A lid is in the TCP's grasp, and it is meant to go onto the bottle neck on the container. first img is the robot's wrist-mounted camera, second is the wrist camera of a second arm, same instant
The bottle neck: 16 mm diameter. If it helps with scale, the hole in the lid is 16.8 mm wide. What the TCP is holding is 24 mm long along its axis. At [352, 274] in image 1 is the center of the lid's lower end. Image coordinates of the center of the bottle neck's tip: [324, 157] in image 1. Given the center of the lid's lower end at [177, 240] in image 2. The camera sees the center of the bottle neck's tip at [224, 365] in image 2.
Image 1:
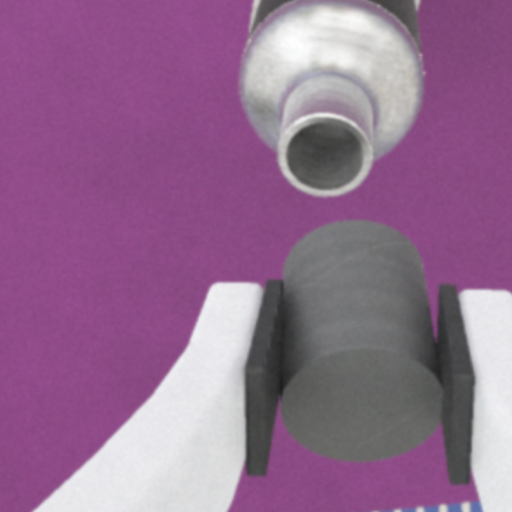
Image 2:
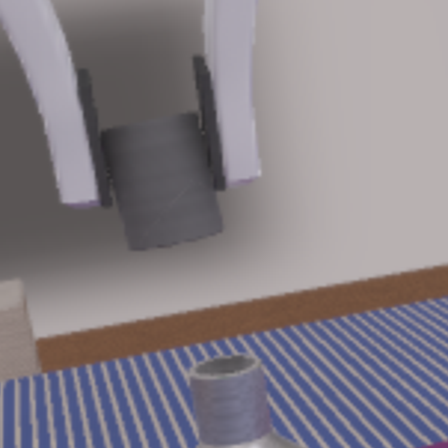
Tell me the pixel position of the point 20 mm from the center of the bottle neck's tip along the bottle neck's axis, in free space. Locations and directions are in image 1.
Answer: [318, 223]

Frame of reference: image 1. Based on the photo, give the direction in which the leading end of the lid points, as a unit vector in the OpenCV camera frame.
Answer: [-0.01, -0.54, 0.84]

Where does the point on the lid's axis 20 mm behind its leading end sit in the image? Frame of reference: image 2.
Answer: [153, 142]

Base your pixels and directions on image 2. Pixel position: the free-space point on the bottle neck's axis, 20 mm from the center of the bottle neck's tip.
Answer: [209, 273]

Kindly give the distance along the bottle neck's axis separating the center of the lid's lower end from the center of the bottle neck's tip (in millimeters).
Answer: 27 mm

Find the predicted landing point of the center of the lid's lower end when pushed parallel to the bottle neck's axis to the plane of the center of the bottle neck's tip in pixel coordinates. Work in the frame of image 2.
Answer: [198, 364]

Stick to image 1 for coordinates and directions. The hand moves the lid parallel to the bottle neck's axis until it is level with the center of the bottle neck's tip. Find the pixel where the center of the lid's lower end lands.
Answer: [355, 177]

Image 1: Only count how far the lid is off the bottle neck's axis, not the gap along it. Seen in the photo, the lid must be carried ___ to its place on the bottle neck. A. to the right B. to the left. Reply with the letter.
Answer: B

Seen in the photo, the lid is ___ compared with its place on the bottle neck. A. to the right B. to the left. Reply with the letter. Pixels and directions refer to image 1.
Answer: A

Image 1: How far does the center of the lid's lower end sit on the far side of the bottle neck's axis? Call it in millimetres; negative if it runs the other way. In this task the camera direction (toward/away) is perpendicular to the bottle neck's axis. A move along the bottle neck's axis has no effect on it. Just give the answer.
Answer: 4

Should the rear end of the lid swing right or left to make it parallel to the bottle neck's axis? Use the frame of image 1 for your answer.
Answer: left

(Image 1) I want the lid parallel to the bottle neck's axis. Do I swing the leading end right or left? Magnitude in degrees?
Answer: right, 4.1°

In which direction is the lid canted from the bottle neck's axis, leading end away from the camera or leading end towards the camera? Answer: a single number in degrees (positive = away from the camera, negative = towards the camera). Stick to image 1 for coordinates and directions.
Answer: -4.9

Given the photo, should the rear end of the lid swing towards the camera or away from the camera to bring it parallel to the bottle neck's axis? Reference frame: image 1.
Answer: towards

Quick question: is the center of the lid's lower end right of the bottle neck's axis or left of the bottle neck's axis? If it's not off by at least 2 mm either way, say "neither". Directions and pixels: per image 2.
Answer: left

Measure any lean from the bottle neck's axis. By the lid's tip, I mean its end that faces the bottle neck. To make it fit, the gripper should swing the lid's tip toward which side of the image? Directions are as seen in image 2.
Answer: Left

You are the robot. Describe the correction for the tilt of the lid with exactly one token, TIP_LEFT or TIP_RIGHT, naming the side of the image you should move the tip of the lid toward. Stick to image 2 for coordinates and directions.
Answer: TIP_LEFT
